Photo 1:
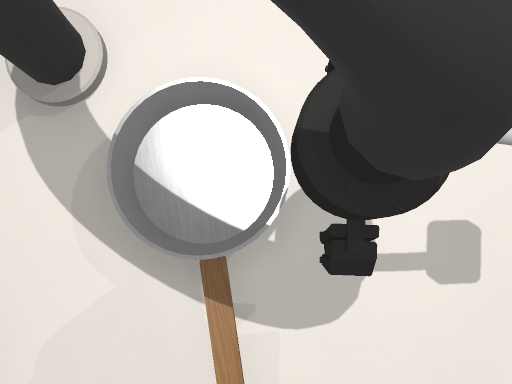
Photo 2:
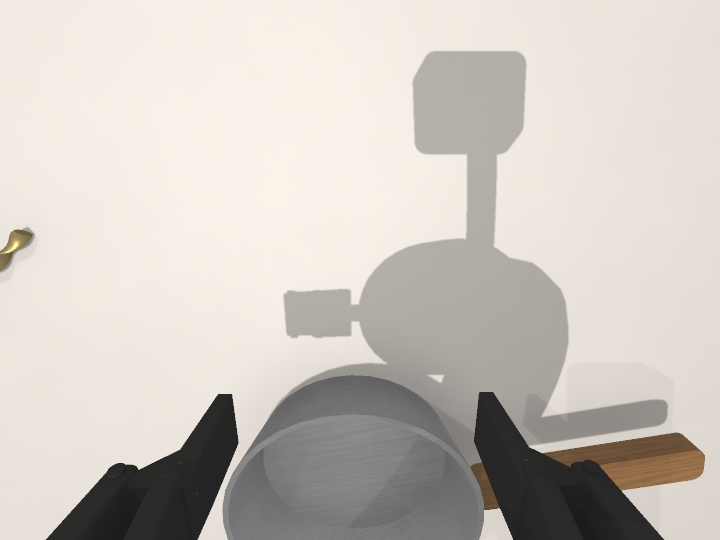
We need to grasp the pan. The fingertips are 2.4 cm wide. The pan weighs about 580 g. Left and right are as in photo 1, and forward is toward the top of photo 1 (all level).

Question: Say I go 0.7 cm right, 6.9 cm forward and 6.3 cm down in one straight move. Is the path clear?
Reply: Yes.
